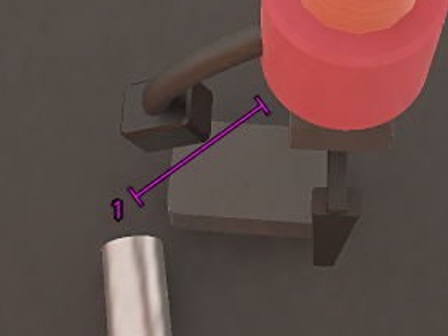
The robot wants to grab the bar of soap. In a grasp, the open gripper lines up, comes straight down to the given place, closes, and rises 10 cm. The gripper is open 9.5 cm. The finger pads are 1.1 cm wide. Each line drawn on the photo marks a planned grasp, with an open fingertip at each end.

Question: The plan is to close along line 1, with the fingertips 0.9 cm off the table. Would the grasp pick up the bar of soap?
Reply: No
